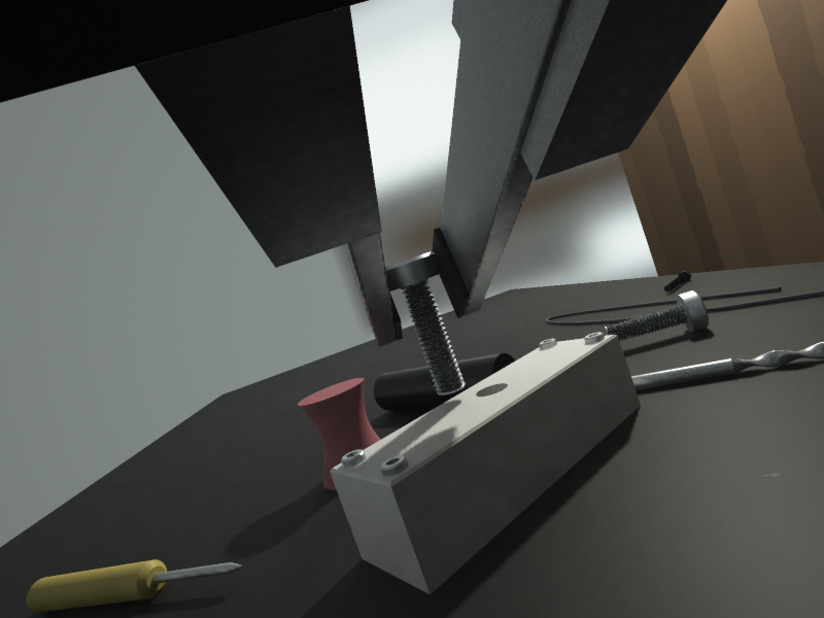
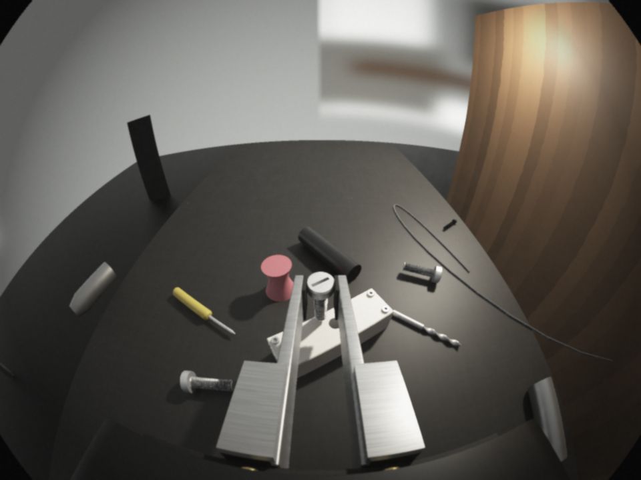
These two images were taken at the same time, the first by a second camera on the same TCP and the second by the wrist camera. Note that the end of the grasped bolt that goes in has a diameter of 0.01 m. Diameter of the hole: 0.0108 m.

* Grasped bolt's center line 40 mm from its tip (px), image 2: (320, 286)
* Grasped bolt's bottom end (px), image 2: (320, 316)
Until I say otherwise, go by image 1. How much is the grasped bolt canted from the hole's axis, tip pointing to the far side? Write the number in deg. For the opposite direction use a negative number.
2.7
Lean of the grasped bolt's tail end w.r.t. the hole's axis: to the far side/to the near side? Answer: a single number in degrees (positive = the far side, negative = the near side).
-2.7
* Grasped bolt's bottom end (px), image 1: (451, 389)
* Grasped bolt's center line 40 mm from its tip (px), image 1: (410, 273)
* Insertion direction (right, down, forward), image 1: [0.33, 0.94, 0.05]
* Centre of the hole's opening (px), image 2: (335, 323)
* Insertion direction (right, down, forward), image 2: [0.00, 0.78, 0.62]
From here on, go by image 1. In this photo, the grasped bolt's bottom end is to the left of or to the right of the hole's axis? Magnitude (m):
Left, 0.0122 m
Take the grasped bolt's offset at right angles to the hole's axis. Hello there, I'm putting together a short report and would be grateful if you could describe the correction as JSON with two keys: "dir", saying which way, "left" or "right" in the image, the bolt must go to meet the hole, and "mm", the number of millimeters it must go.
{"dir": "right", "mm": 12.2}
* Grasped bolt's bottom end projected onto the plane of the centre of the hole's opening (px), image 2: (320, 318)
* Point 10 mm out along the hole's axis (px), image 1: (481, 360)
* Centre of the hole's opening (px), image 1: (491, 389)
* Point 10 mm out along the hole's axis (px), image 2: (335, 316)
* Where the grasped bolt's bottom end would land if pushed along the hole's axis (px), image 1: (455, 399)
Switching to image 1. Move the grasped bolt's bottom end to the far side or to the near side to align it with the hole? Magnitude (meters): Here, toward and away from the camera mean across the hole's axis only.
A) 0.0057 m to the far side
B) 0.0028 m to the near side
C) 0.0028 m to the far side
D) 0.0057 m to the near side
B
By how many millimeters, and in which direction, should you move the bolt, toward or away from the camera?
2.8 mm toward the camera
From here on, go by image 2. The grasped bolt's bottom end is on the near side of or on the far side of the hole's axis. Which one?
Far side
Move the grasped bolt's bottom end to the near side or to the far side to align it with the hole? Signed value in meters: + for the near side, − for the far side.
0.0041
